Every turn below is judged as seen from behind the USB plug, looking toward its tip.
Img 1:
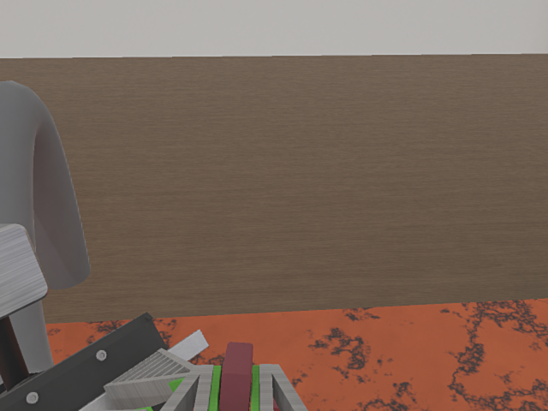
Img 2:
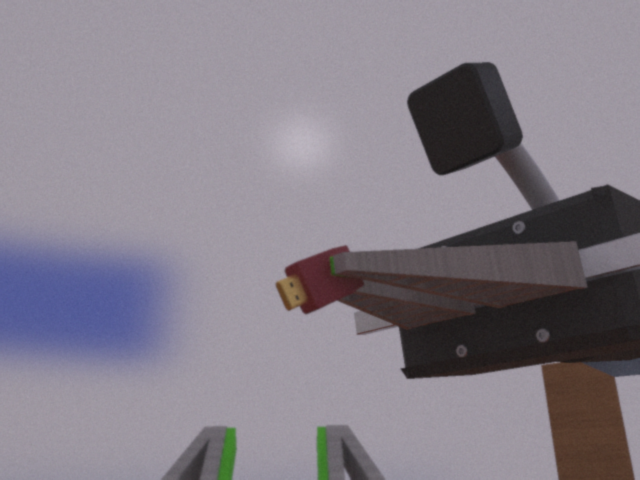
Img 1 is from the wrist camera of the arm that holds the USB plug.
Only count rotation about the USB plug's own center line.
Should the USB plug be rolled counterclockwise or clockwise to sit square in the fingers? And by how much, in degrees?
4° counterclockwise
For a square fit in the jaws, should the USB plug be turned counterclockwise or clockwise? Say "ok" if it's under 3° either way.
Counterclockwise
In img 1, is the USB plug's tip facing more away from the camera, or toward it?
Away
